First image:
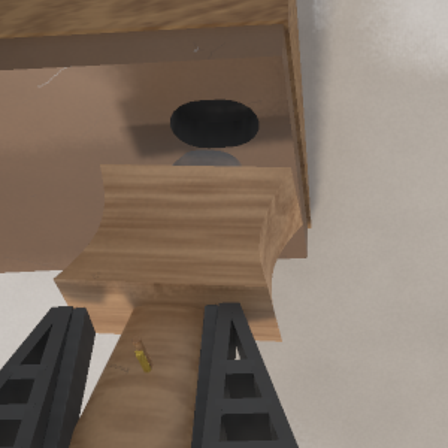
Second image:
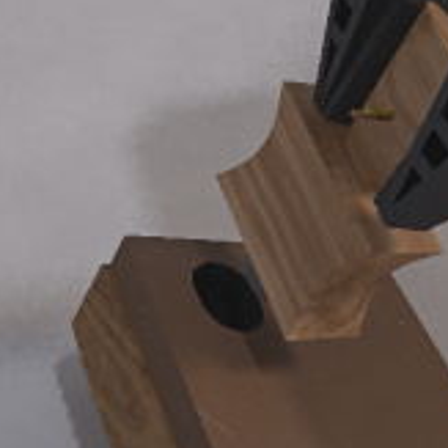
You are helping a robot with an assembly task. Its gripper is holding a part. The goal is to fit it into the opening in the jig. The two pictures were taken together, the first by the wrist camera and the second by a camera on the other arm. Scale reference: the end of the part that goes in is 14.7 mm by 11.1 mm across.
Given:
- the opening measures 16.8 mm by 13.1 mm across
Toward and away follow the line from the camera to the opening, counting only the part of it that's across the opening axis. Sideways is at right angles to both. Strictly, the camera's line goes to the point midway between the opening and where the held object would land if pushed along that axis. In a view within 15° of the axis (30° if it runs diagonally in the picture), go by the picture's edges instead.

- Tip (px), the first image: [211, 166]
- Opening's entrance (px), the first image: [214, 124]
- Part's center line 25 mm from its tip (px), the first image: [179, 278]
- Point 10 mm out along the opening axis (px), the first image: [210, 164]
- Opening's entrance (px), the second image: [228, 296]
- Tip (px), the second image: [266, 276]
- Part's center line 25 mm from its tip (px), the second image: [341, 189]
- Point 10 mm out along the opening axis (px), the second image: [252, 258]
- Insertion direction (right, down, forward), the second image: [-0.43, 0.69, 0.59]
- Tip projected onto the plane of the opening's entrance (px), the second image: [250, 299]
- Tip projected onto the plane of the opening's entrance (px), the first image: [214, 140]
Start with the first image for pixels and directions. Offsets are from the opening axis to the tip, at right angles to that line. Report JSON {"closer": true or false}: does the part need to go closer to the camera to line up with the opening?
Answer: {"closer": true}
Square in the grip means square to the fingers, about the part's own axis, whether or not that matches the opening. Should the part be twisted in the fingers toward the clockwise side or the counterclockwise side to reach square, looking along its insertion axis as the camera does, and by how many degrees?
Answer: the clockwise side, 6 degrees
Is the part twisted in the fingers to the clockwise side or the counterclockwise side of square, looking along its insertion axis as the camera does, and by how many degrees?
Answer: the counterclockwise side, 6 degrees
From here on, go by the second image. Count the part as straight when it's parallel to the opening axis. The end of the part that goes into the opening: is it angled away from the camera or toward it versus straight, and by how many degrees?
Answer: Away from the camera, 6°
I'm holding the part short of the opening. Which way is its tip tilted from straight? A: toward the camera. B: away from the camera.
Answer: B
